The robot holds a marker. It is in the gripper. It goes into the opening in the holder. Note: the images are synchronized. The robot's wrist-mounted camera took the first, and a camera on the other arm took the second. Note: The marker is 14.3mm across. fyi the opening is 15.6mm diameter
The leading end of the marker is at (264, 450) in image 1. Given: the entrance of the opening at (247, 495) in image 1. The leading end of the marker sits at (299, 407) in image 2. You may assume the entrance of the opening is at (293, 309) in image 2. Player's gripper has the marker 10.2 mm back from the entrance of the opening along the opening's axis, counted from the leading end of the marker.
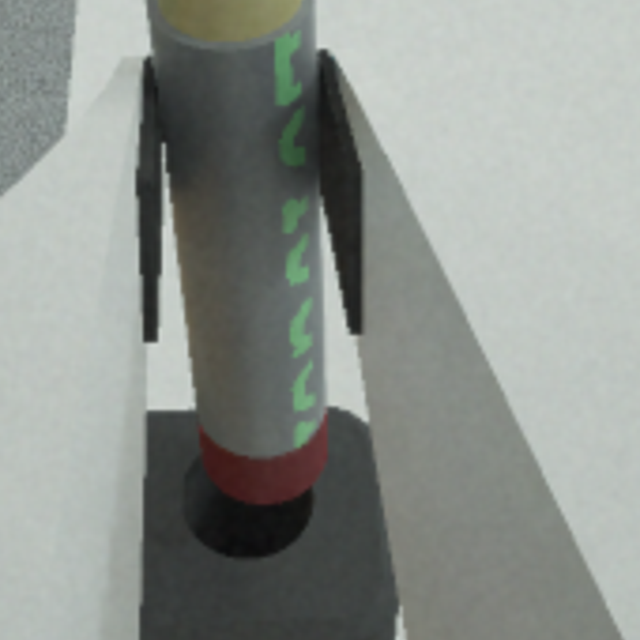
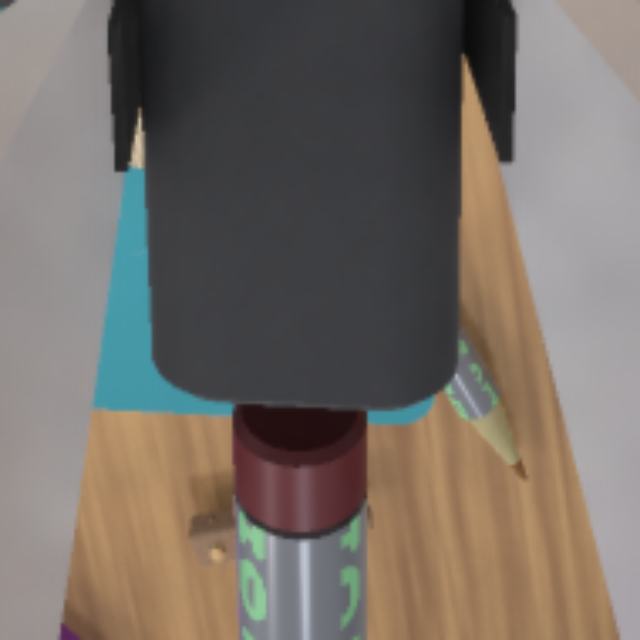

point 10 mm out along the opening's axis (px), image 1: (245, 446)
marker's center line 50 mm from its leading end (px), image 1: (241, 137)
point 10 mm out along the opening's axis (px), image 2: (295, 392)
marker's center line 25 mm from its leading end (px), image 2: (302, 599)
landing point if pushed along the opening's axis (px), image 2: (298, 321)
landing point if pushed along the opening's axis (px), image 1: (265, 499)

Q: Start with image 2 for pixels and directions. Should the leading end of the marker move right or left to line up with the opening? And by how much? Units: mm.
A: left, 0.4 mm

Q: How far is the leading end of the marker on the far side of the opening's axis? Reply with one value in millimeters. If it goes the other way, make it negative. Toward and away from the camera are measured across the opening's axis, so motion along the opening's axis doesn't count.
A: -2.2

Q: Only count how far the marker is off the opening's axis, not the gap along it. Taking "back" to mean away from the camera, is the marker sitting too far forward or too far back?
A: too far forward

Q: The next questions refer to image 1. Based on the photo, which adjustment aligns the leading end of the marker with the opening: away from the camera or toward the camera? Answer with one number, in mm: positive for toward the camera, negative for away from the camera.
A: -0.6

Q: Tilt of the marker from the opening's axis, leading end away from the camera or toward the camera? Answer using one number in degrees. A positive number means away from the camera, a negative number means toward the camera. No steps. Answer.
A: 0

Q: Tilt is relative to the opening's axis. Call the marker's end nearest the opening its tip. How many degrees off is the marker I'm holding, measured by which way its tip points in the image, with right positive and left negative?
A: 2°
